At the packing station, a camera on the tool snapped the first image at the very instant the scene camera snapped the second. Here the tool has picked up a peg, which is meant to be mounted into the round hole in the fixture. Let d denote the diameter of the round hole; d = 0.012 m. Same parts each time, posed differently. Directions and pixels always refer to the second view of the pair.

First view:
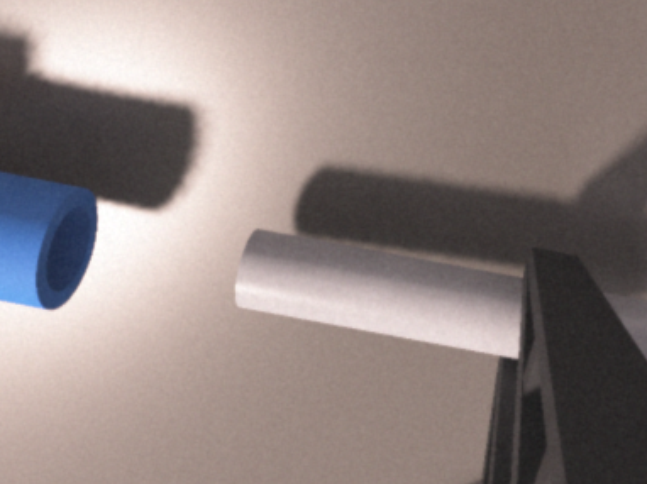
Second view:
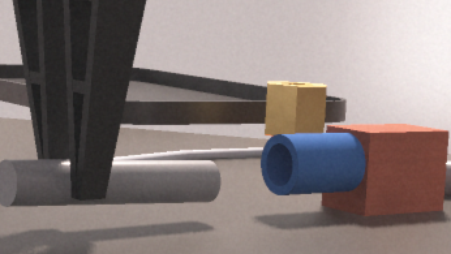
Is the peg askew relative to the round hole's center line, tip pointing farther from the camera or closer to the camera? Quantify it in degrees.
2.4° farther
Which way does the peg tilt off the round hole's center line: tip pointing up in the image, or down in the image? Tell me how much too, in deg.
1.8° down
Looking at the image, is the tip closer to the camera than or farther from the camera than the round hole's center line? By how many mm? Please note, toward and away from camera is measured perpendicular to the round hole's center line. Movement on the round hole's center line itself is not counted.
0.6 mm farther

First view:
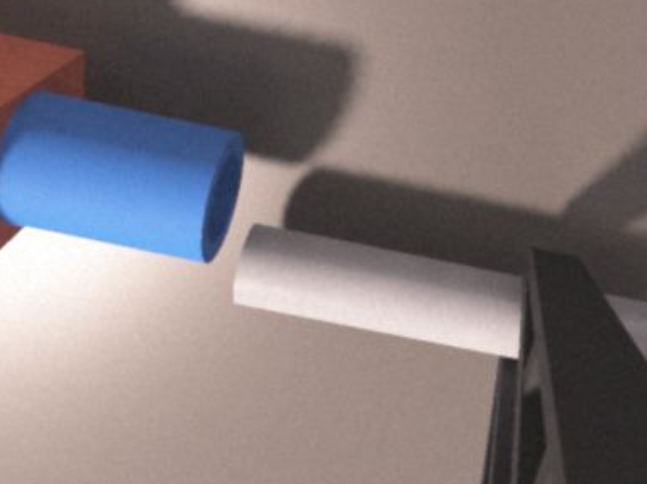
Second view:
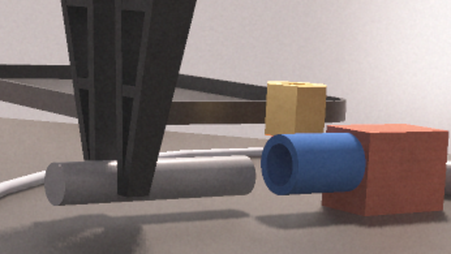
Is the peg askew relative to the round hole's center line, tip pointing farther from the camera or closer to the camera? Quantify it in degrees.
0.0°
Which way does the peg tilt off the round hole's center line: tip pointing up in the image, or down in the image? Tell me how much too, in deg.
0.0°
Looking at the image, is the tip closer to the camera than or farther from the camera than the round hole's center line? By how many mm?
12.9 mm farther

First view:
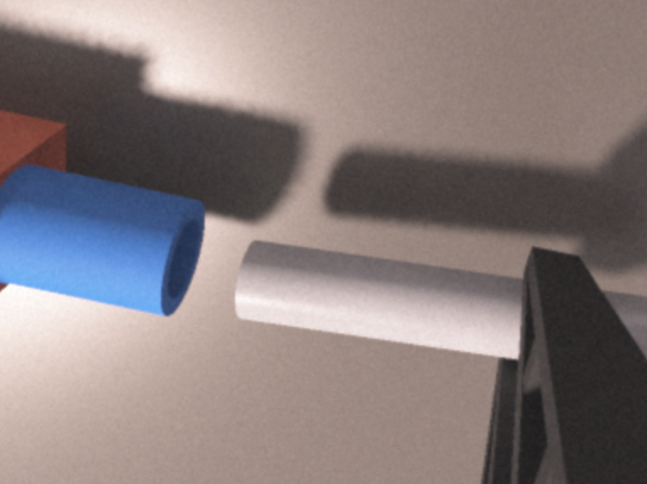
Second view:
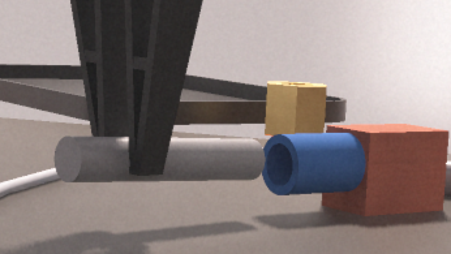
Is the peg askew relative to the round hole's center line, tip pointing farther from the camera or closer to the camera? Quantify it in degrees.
6.5° farther
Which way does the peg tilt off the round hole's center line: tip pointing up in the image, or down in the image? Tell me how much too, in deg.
1.6° down
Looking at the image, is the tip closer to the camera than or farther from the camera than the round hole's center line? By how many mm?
0.3 mm closer

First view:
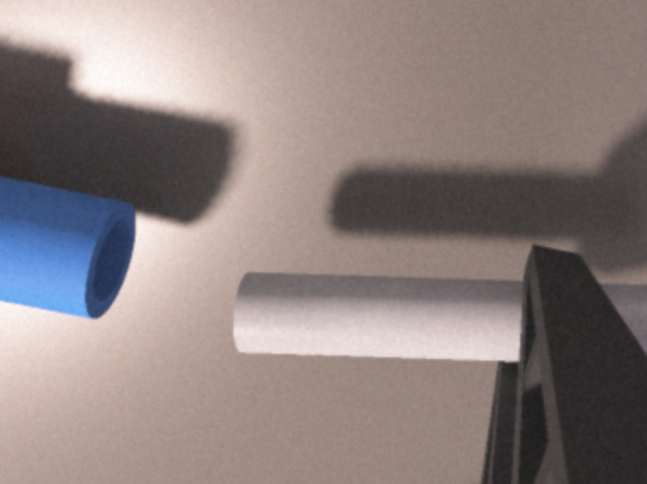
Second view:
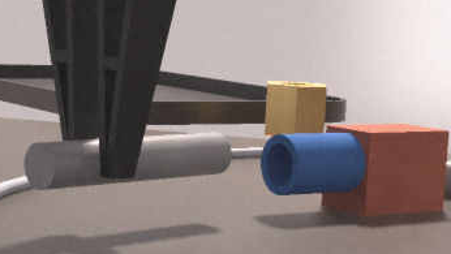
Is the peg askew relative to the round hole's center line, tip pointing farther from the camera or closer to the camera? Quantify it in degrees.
11.3° farther
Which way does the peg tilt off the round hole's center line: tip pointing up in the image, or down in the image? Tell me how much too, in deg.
1.7° up
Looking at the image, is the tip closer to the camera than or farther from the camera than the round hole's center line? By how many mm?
1.0 mm farther

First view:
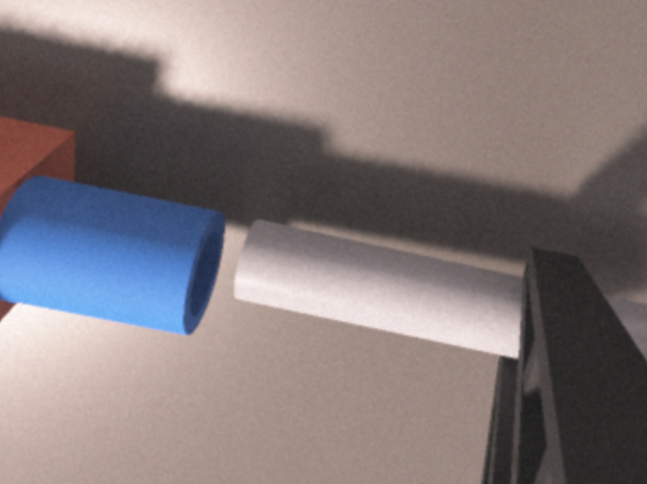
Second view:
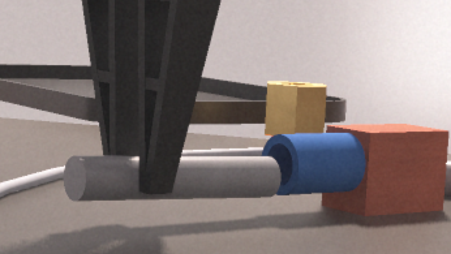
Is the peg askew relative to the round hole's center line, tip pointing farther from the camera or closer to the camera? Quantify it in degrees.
0.4° farther
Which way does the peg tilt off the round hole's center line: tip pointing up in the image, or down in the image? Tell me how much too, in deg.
1.8° down
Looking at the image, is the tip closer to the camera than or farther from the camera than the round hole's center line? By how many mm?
1.0 mm closer
